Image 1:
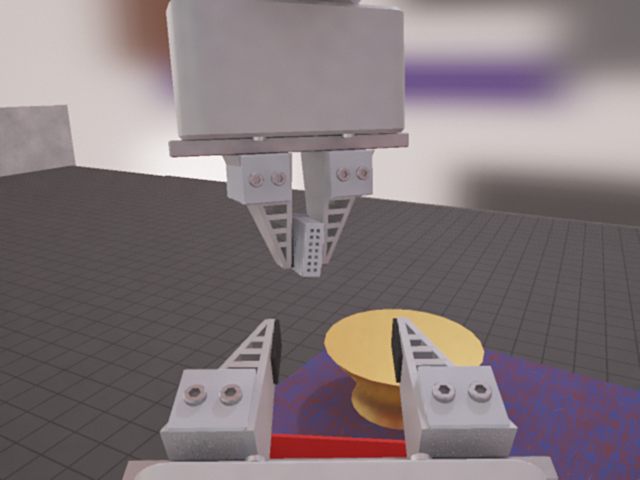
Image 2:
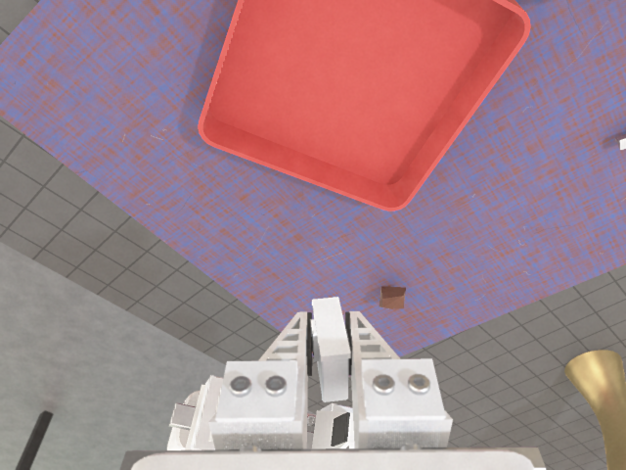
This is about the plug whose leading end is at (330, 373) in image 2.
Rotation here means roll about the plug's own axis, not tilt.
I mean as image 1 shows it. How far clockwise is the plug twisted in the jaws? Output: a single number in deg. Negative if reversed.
7
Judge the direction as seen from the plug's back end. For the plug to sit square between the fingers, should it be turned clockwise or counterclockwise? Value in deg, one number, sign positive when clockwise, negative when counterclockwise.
7
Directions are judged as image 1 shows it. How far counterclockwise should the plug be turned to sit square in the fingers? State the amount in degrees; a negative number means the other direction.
7
